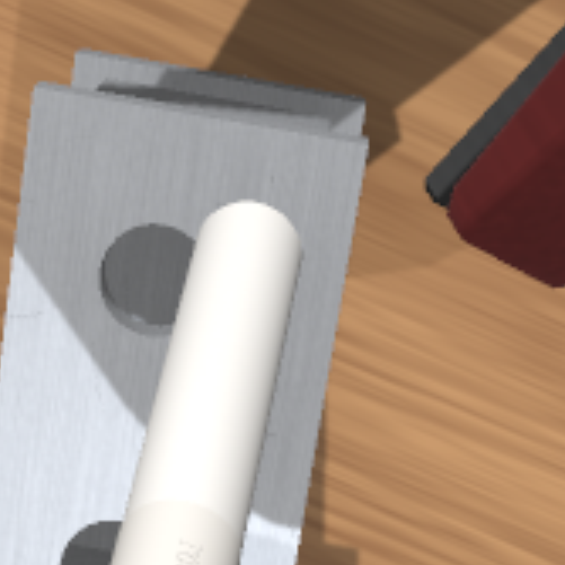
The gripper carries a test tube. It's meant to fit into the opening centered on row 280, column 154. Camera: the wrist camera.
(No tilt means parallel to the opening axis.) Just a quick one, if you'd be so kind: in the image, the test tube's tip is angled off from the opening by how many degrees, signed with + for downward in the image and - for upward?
-23.4°
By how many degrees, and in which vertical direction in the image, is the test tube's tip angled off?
23.4° up
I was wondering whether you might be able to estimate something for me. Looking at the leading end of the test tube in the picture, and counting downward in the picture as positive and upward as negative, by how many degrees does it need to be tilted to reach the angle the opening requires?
+23.4°
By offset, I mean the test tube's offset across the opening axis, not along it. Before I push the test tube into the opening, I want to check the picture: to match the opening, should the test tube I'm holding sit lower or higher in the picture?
lower
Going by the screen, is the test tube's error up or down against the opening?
The error is up on the screen.
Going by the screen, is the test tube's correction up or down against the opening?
The correction is down on the screen.
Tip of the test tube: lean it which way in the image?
Left
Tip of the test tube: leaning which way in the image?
Right
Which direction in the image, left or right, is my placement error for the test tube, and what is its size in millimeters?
Right, 10 mm
